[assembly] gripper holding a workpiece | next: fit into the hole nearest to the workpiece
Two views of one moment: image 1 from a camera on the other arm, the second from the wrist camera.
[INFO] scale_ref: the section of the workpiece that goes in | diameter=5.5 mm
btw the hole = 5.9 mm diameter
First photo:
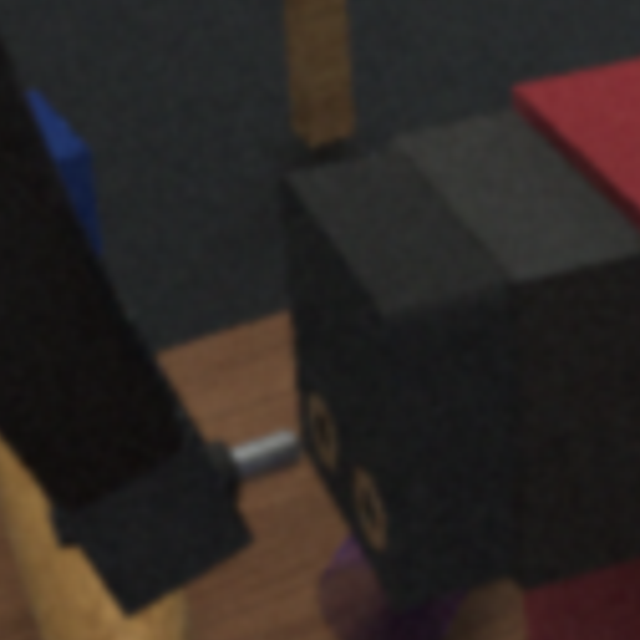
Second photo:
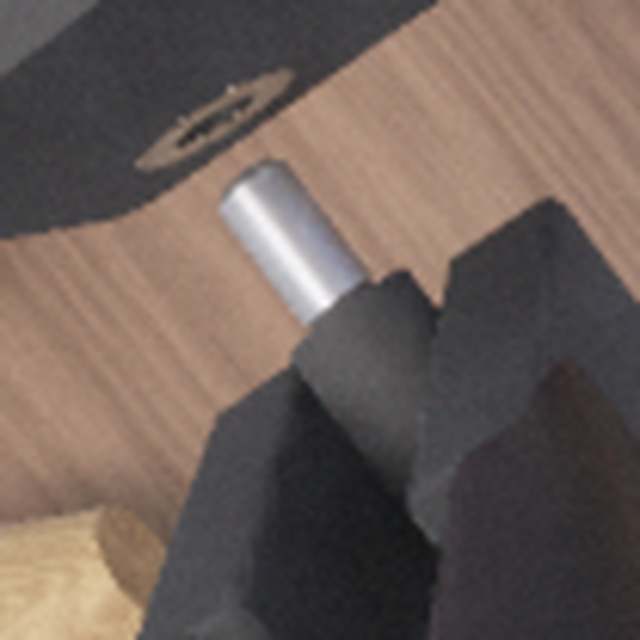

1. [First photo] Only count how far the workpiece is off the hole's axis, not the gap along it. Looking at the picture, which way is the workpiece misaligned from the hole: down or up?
Down
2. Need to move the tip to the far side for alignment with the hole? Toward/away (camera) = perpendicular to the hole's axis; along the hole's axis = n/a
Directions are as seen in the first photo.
no
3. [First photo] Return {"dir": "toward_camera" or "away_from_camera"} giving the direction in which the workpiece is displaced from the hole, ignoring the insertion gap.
{"dir": "away_from_camera"}
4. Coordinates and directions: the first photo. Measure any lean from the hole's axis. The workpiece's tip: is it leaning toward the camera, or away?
away
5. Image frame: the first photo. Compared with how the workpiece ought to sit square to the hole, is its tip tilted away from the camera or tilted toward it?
Away from the camera
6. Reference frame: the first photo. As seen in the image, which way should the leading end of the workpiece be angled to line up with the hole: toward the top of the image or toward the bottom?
bottom
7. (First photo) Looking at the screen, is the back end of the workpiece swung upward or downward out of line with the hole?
downward
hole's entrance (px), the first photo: [323, 431]
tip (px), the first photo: [298, 446]
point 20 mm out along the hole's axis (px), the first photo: [192, 465]
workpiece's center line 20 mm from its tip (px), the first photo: [171, 489]
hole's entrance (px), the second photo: [215, 120]
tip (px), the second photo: [244, 176]
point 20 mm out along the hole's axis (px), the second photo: [383, 389]
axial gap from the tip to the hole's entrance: 3.6 mm
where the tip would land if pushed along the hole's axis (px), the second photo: [215, 129]
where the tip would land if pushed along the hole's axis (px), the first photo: [321, 440]
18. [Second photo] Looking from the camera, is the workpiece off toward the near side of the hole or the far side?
Far side
